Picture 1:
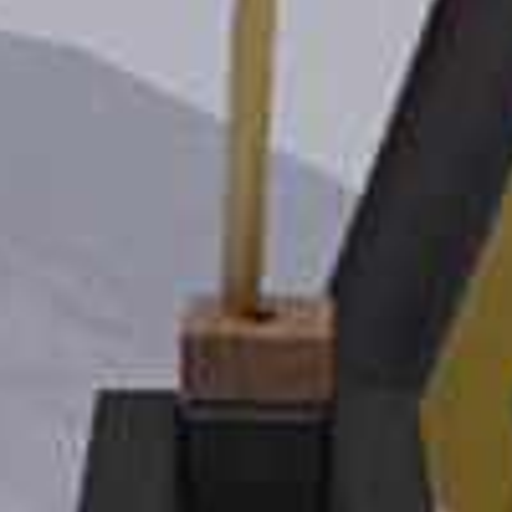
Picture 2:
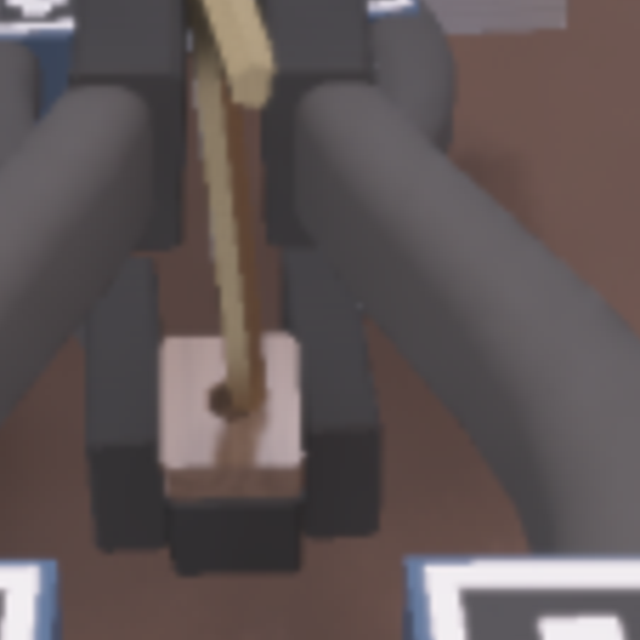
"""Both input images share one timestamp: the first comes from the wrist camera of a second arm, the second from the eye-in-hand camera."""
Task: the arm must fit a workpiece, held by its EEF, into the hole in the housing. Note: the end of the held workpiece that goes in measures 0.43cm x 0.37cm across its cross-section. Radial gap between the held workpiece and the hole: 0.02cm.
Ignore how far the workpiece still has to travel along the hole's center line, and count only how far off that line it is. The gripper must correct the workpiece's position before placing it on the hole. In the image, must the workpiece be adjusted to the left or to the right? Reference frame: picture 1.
To the right

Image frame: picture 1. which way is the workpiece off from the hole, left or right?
left

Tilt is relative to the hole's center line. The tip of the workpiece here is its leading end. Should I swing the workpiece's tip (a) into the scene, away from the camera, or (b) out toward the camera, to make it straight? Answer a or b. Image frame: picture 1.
b

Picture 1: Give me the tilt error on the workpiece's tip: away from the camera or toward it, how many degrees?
Away from the camera, 9°

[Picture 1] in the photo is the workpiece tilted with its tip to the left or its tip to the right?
left

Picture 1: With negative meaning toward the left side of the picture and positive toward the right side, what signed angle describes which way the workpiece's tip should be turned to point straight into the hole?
+2°

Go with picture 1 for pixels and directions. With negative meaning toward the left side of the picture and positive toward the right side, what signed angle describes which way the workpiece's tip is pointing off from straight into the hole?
-2°
